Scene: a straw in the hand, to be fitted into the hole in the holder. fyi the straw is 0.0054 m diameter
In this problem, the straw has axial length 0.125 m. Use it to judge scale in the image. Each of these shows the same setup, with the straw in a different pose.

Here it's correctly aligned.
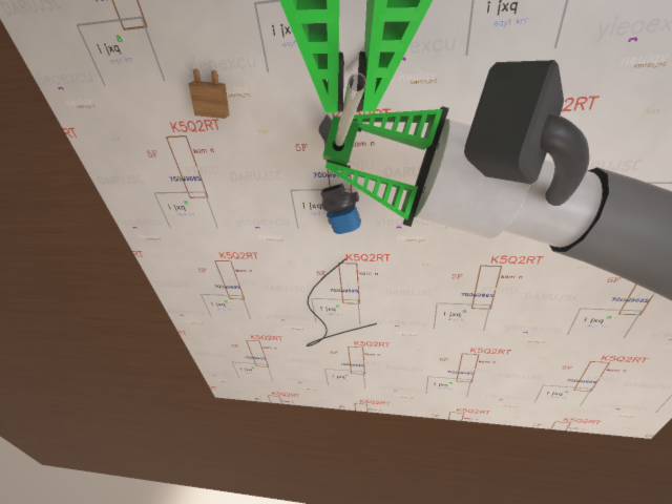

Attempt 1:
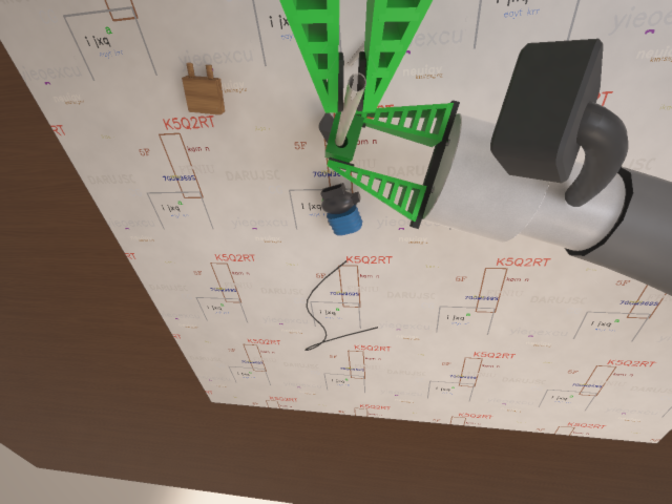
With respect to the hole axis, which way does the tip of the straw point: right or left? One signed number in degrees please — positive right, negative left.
0

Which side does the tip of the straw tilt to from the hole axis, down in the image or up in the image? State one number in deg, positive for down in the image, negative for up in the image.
0

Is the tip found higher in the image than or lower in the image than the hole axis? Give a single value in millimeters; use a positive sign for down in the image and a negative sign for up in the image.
0.2

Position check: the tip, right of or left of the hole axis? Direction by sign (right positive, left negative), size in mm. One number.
-1.5
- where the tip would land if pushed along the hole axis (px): x=339, y=141

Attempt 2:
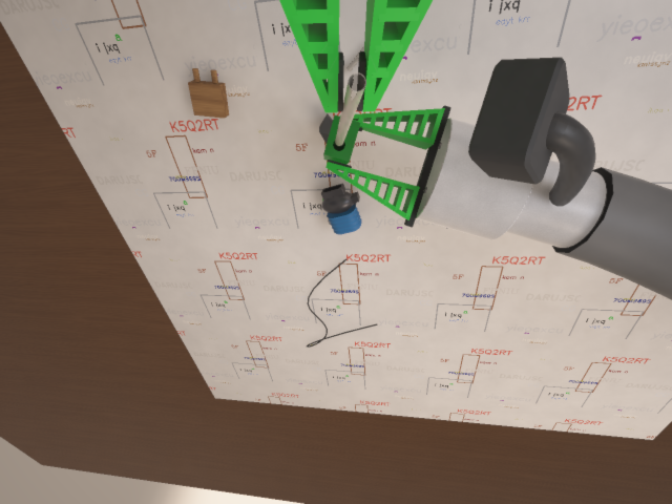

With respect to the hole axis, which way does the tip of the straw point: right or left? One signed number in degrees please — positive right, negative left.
0

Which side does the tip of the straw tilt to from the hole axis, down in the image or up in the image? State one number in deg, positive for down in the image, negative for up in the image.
0

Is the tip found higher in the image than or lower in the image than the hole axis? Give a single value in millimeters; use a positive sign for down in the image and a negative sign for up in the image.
-0.1

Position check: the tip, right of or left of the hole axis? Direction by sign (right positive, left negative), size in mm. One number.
-0.5
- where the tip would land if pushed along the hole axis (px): x=338, y=144

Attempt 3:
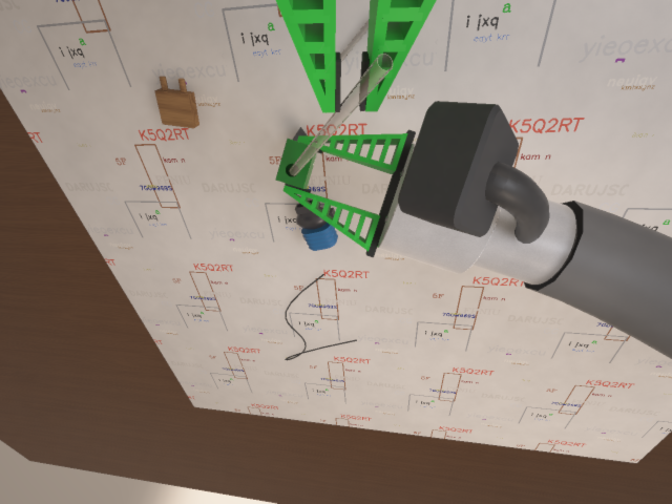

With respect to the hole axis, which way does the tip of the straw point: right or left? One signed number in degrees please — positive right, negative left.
-18

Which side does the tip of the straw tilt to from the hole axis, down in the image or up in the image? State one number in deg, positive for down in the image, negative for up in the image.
12

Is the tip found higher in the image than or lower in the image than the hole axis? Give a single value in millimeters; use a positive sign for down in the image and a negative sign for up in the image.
1.0

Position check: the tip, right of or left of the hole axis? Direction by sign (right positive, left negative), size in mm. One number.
1.3
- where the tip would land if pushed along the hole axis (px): x=294, y=171
